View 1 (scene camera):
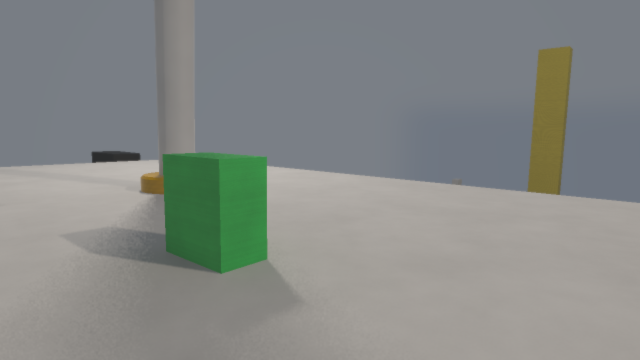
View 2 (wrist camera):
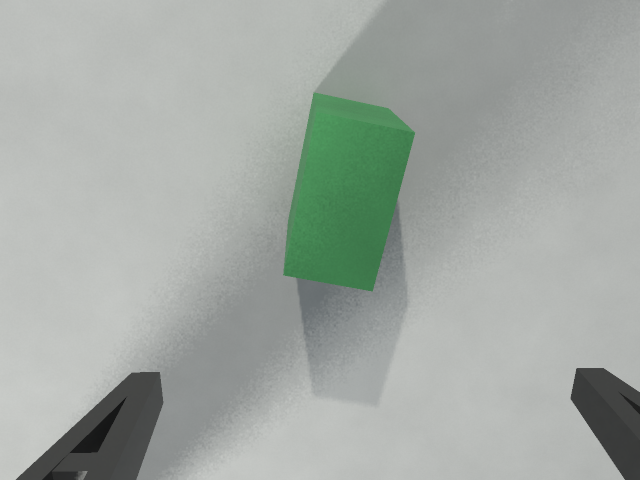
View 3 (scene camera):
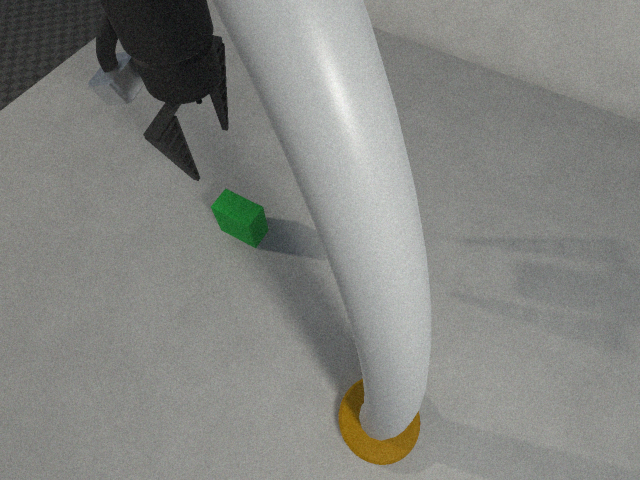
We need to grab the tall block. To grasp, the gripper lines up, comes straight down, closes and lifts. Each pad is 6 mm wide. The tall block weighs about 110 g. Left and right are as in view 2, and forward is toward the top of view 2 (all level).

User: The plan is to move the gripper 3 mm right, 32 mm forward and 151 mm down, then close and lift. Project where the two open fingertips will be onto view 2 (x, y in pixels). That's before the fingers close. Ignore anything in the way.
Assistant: (255, 87) and (420, 87)

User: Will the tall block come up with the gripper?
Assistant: No.

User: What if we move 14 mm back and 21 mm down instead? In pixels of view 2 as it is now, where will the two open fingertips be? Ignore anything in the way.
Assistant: (192, 380) and (512, 377)
